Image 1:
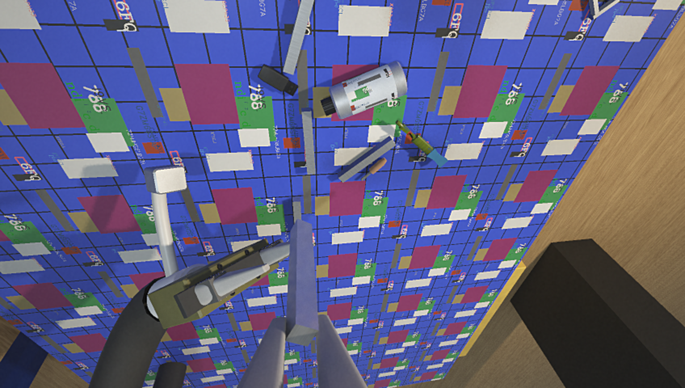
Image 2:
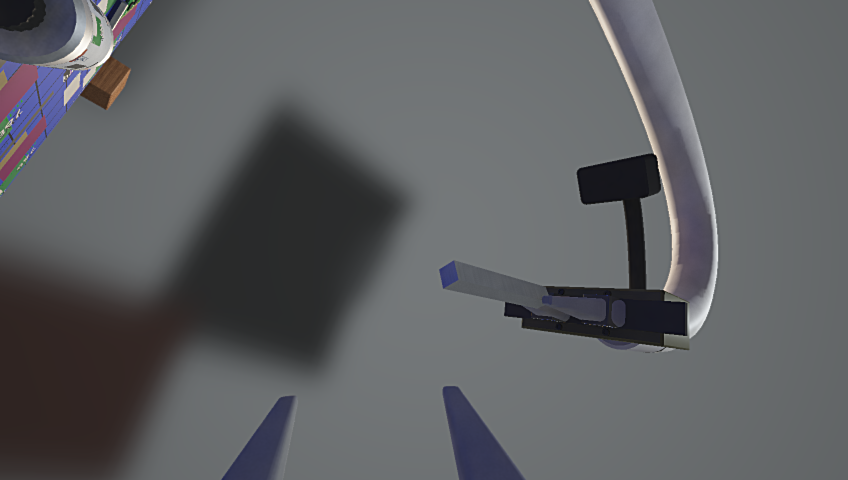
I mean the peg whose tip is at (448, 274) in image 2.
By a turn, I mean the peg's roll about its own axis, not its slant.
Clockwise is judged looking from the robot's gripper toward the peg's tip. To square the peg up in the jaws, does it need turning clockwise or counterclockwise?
counterclockwise
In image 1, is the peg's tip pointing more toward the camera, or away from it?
away
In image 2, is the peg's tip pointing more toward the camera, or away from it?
toward
